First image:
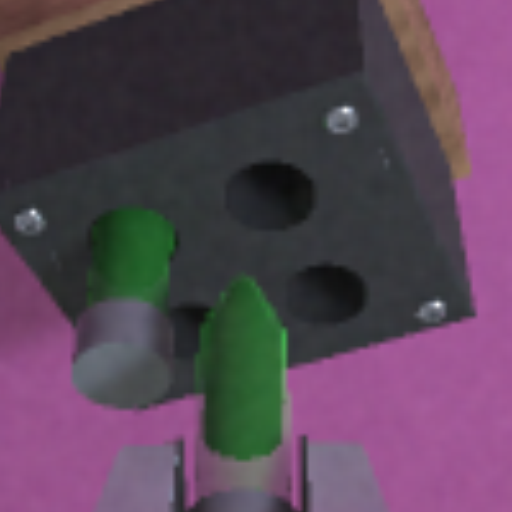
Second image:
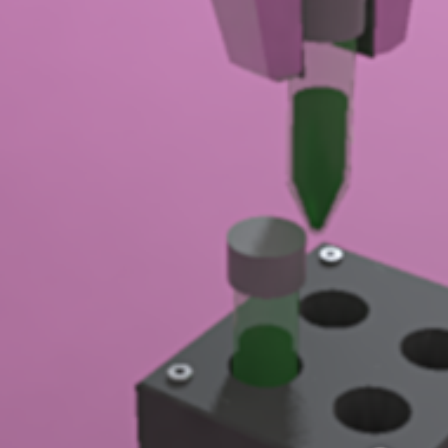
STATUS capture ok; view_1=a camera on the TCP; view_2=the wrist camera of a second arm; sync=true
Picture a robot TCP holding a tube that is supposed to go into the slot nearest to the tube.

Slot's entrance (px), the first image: (270, 197)
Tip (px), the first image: (242, 281)
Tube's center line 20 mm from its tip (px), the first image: (242, 399)
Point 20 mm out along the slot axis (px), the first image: (272, 299)
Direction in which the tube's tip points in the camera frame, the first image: [-0.01, -0.69, 0.72]
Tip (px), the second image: (316, 231)
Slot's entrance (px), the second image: (333, 309)
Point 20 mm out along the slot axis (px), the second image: (337, 213)
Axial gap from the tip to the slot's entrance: 17.3 mm
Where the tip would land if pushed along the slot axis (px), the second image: (313, 313)
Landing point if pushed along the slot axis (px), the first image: (242, 194)
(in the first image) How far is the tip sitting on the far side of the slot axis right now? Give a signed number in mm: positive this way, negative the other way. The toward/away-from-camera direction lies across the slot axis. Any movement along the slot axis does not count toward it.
-0.6
